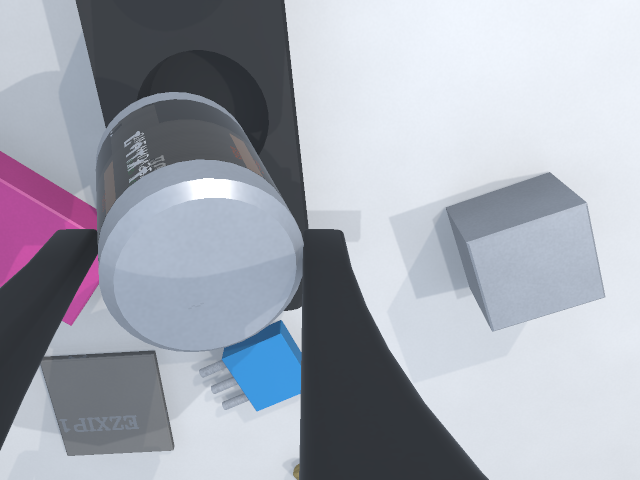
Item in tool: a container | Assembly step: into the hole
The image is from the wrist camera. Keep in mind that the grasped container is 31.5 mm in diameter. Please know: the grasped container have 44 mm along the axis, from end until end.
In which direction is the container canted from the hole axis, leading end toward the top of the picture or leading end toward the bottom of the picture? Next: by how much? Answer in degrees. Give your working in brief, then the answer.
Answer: Leading end at (175, 163)
30 mm back along its center line: (195, 234)
If it were straight, that would be at (139, 215)
The difference has a component of 22.6 px toward the bottom of the picture
At about 5.6 px/mm, that's 22.6 / 5.6 = 4.0 mm
Its rear end leans asin(4.0 / 30) = 8° that way, so its leading end points toward the top of the picture
Answer: up, 8 deg

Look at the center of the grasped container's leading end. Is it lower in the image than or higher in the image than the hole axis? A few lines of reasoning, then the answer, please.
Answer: Leading end at (175, 163), hole at (202, 119)
Gap along the axis ≈ 35.6 mm
Pushed straight in, it lands at (202, 124)
Its miss has a component of 5.4 px toward the bottom of the picture
Scale that way ≈ 3.83 px/mm
Offset = 5.4 / 3.83 = 1.4 mm
Answer: lower

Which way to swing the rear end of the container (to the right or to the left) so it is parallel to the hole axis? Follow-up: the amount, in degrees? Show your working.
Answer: Leading end at (175, 163)
30 mm back along its center line: (195, 234)
If it were straight, that would be at (139, 215)
The difference has a component of 52.3 px to the right
At about 6.0 px/mm, that's 52.3 / 6.0 = 8.7 mm
Its rear end leans asin(8.7 / 30) = 17° that way, so its leading end points to the left
Answer: left, 17 deg

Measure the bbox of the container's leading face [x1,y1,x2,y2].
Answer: [106, 99, 240, 220]

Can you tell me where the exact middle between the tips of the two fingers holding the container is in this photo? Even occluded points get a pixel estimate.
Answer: (201, 239)

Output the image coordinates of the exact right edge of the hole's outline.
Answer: (268, 119)
